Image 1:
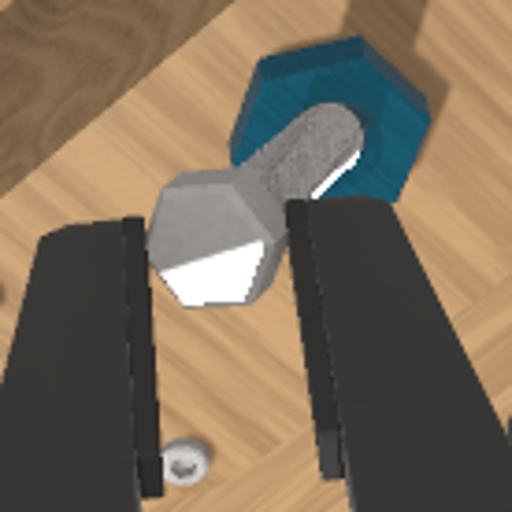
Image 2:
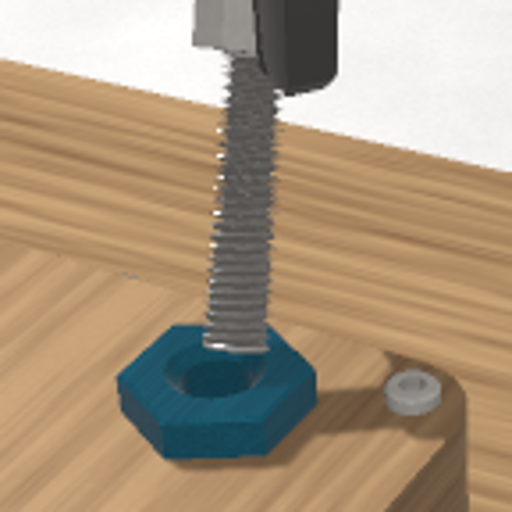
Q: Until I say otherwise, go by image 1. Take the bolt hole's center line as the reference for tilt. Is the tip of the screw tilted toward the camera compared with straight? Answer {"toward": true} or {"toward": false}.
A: {"toward": false}
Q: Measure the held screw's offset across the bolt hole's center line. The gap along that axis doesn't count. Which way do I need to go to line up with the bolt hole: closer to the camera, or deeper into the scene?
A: Deeper into the scene.
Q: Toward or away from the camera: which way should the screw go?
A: Away from the camera
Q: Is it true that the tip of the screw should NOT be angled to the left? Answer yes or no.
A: no
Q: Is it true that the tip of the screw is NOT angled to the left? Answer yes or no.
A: yes
